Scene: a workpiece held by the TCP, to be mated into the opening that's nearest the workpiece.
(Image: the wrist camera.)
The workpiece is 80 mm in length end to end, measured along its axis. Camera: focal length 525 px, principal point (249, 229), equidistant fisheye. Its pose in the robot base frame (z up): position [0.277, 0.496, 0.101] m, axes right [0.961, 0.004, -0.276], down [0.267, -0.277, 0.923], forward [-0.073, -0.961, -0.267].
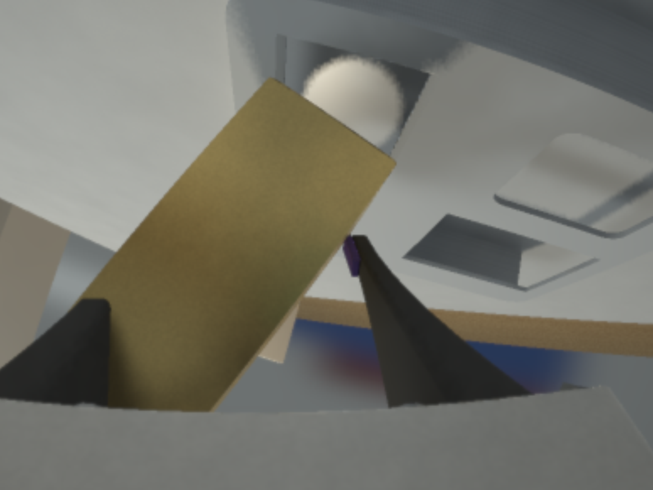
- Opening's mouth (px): (342, 117)
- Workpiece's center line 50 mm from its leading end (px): (197, 318)
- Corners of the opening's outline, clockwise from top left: (284, 40), (430, 78), (382, 172), (279, 145)
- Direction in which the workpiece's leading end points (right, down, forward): [0.61, -0.76, 0.21]
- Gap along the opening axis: 16 mm
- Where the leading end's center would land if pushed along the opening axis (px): (332, 114)
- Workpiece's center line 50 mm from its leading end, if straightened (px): (268, 354)
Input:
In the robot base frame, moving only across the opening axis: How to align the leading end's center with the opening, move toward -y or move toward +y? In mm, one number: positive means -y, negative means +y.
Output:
0
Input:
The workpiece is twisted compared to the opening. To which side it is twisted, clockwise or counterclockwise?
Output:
Clockwise
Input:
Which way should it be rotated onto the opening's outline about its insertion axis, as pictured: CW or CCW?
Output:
CCW
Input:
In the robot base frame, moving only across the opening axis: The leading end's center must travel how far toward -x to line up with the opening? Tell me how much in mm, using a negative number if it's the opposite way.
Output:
-3
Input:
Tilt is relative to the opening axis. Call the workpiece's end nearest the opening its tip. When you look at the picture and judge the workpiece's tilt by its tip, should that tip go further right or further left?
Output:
The tip should go further left.
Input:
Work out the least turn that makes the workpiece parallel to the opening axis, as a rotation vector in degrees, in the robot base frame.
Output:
[0, 22, 0]
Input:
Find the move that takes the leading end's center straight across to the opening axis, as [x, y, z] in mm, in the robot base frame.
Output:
[2.8, 0.3, 0.0]
